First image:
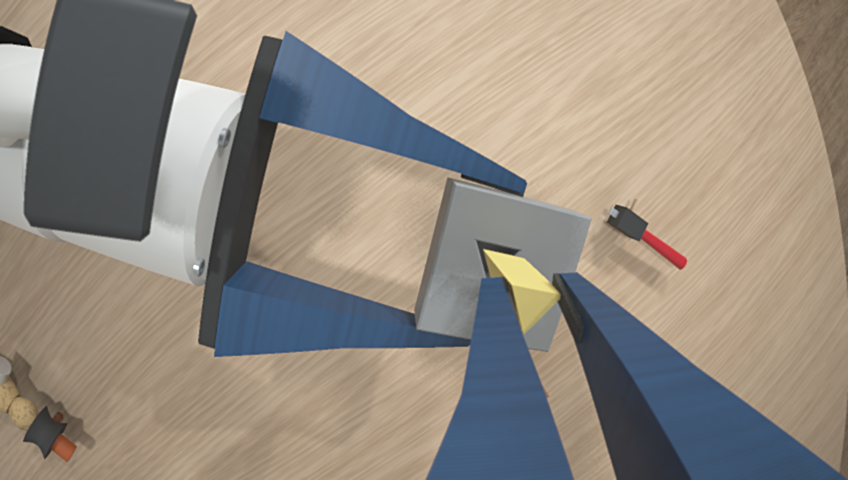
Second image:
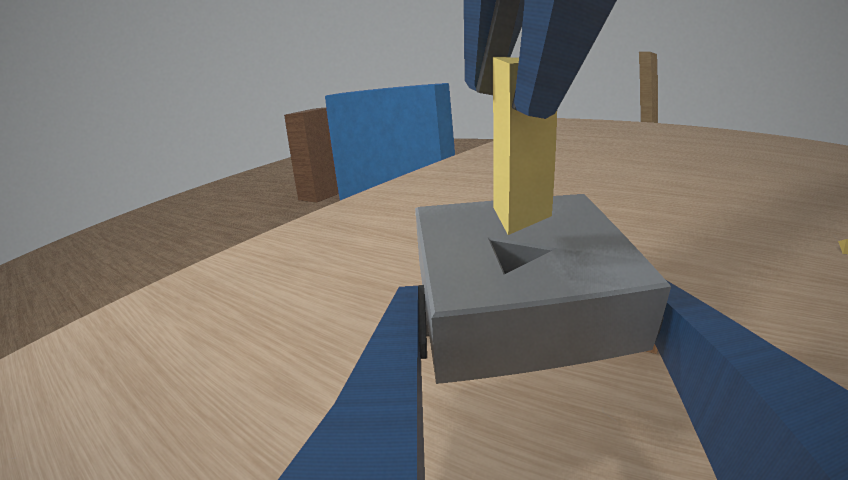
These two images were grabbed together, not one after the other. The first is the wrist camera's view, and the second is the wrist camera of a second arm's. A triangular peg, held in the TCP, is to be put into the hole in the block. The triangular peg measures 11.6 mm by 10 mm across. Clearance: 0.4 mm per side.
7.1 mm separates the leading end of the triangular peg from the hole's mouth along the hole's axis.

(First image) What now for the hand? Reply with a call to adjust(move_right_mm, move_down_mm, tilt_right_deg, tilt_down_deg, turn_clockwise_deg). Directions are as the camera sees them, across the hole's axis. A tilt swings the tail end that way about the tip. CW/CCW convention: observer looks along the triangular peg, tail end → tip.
adjust(0.1, -0.1, 0, 0, 0)
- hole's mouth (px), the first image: (494, 258)
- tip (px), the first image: (500, 266)
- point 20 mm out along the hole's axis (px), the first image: (513, 280)
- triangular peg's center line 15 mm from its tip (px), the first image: (515, 283)
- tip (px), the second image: (517, 219)
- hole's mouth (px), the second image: (516, 252)
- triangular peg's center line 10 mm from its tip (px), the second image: (519, 167)
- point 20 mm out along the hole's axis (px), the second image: (519, 152)
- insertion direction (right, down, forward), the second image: [0.06, 0.88, 0.48]
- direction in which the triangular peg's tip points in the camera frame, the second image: [0.06, 0.88, 0.48]
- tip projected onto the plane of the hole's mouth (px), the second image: (516, 252)
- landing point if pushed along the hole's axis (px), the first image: (494, 258)
